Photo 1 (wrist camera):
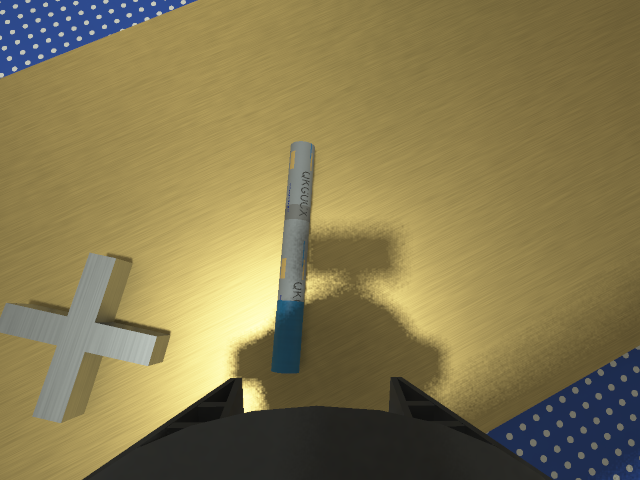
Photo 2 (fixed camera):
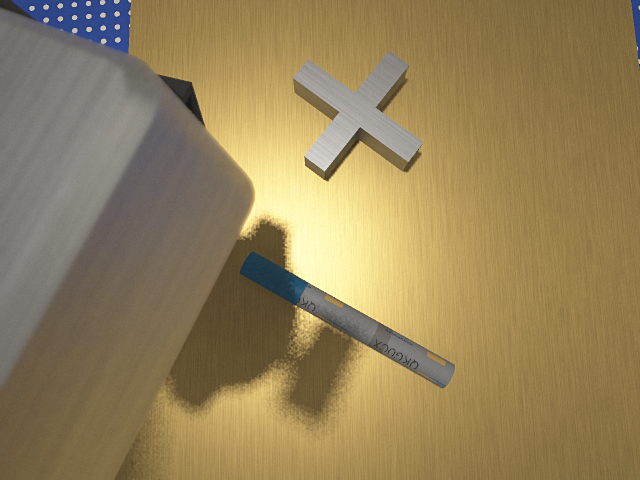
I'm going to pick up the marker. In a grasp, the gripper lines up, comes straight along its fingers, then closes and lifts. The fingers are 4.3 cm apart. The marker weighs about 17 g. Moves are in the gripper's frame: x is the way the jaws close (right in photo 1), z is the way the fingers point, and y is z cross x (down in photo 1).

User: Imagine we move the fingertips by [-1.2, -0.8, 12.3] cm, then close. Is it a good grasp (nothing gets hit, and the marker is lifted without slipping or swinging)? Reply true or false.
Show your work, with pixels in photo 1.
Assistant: Open fingertips: [262, 258] and [332, 257]
Their height above the table: 0.8 cm
Way in: clear.
The fingers overlap it by 1.2 cm from their tips.
Width at the pads: 1.5 cm
Once gripped, the pads press on it head-on.
Weight: about 17 g
Center of mass: [294, 252]
The pads can hold that.
Answer: true
